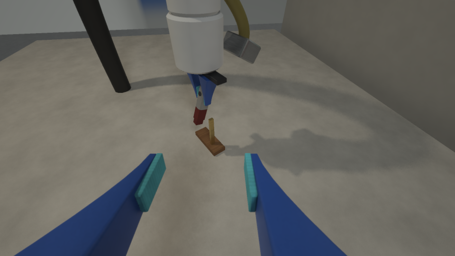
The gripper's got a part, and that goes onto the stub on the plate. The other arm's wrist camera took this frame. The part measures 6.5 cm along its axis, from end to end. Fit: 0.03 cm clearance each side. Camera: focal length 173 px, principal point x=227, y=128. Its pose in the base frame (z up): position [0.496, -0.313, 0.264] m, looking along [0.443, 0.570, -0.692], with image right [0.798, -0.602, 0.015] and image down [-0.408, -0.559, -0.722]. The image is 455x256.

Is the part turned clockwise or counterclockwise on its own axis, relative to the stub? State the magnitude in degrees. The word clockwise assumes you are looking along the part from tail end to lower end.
Hard to tell from this view: probably between 31° clockwise and 17° counterclockwise. I'd look again from closer, or from another side.

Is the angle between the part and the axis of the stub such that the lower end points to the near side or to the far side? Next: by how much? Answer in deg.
near side, 4°

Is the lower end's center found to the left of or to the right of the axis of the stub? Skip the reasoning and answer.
left

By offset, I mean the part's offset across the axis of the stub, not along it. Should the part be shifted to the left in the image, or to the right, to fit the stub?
It should be shifted to the right.

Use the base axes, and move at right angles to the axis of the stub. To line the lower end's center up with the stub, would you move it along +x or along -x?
+x

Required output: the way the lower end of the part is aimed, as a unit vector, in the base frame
[-0.28, 0.08, -0.96]

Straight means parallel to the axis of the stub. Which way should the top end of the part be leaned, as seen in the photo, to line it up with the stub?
Left

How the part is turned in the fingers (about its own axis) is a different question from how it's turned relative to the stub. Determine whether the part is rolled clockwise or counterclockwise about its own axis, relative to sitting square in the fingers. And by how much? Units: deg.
Hard to tell from this view: probably between 12° clockwise and 36° counterclockwise. I'd look again from closer, or from another side.

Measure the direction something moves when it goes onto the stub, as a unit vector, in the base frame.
[0.00, 0.00, -1.00]

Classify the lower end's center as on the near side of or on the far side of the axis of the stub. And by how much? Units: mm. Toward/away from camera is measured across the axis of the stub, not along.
Can't tell exactly from this view: probably between 12.0 mm to the near side and 0.0 mm. I'd look again from closer, or from another side.

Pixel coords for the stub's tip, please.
x=211, y=119

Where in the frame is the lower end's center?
x=197, y=122

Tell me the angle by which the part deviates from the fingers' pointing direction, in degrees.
17°

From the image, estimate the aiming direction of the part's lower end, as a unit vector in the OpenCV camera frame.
[-0.29, 0.76, 0.58]

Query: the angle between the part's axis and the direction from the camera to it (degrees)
53°

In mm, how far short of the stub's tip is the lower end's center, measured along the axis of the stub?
2.2 mm

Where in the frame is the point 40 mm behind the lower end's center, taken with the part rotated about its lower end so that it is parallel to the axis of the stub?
x=195, y=102

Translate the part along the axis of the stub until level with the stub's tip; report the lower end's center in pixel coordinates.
x=198, y=123
